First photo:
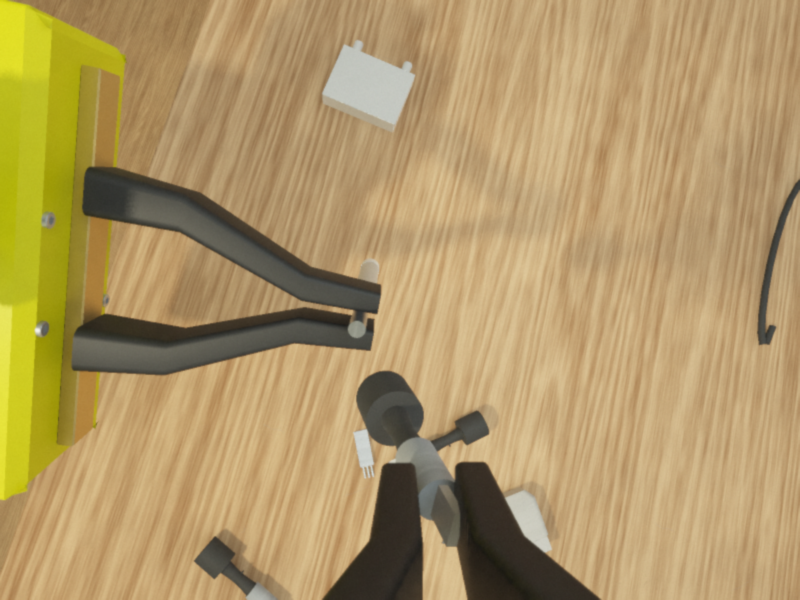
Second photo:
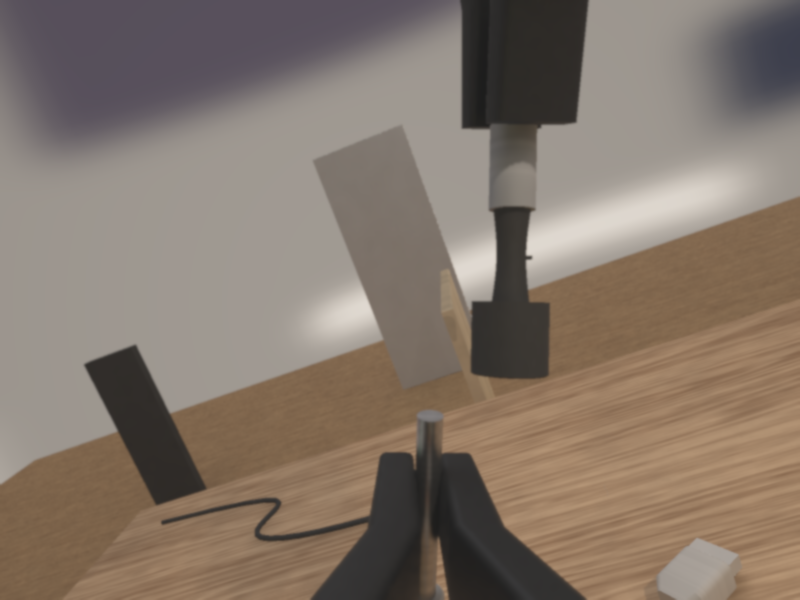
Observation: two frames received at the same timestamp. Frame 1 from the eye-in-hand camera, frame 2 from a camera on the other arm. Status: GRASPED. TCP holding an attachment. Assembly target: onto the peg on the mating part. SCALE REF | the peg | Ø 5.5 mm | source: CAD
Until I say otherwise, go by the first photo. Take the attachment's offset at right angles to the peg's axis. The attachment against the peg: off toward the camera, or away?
away
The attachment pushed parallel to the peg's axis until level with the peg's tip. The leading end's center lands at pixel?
(383,390)
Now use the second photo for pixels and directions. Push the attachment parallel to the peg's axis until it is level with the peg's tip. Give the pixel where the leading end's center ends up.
(507,393)
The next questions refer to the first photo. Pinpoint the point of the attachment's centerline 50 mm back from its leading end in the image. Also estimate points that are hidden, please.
(430,484)
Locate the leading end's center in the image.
(382,395)
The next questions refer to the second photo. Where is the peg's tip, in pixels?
(430,415)
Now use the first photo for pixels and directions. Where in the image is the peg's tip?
(356,329)
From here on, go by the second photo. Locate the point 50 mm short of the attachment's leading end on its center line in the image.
(513,153)
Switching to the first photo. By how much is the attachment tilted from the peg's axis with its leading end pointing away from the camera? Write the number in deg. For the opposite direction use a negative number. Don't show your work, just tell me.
-1
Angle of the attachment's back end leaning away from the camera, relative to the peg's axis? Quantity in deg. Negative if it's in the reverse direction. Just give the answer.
1
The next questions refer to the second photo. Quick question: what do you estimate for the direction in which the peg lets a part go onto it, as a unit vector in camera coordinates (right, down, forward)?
[-0.02, 0.97, 0.23]
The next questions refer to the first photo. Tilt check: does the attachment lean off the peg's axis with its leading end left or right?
Left
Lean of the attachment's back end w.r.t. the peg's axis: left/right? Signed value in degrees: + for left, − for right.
-14
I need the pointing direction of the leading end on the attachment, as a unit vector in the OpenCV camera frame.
[-0.26, -0.26, 0.93]
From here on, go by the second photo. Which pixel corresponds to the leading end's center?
(509,374)
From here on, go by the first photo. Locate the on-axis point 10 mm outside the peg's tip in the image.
(354,338)
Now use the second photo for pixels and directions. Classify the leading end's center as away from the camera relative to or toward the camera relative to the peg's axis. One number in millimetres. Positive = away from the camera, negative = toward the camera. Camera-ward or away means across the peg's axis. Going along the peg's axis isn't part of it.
15.0
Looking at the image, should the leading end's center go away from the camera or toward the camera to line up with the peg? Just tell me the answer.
Toward
